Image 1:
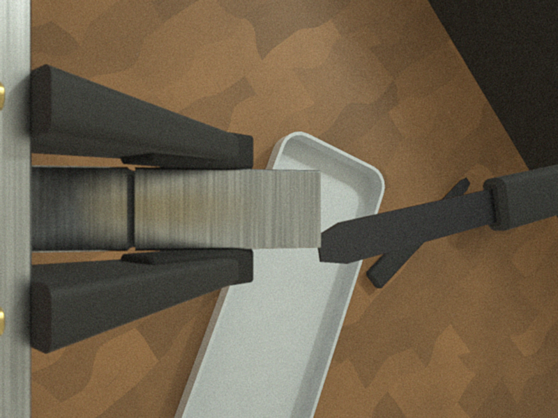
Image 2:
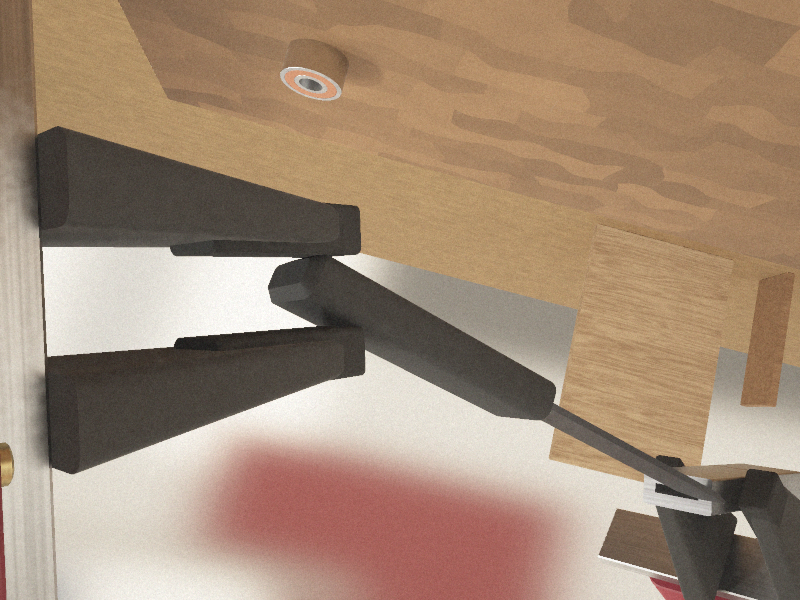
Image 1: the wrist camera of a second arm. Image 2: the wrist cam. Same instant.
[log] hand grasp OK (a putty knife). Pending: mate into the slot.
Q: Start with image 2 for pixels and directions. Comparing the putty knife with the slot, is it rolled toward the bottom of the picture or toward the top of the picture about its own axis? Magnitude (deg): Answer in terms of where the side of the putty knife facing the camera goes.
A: 0°
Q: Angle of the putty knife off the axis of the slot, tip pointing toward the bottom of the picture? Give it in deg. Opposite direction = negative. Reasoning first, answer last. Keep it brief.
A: Tip at x=712, y=500
50 mm back along its center line: x=595, y=437
If it were straight, that would be at x=616, y=513
The difference has a component of 78.8 px toward the top of the picture
At about 4.61 px/mm, that's 78.8 / 4.61 = 17.1 mm
Its rear end leans asin(17.1 / 50) = 20° that way, so its tip points toward the bottom of the picture
So: 20
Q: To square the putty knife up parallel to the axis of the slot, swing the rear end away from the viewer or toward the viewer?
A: Toward
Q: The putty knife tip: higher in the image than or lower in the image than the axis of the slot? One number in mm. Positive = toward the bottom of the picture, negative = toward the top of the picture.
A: 3.4
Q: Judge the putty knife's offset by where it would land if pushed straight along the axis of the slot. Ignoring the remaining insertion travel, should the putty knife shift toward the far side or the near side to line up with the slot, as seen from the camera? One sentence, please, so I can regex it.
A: It should shift toward the far side.
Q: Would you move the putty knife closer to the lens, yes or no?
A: No
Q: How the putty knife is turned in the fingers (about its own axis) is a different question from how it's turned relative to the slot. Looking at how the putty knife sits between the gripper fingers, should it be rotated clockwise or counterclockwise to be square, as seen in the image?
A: Clockwise
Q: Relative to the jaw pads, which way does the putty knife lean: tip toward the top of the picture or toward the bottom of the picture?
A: Down
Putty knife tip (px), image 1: x=318, y=249
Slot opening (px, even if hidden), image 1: x=315, y=208
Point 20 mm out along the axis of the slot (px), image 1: x=386, y=208
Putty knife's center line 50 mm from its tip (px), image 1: x=447, y=217
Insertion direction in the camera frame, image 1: [-0.97, 0.00, -0.22]
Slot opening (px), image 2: x=676, y=491
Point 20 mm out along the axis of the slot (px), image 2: x=641, y=495
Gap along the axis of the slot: 0.8 mm
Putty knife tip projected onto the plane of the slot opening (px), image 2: x=714, y=500
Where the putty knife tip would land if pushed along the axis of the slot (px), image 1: x=315, y=249
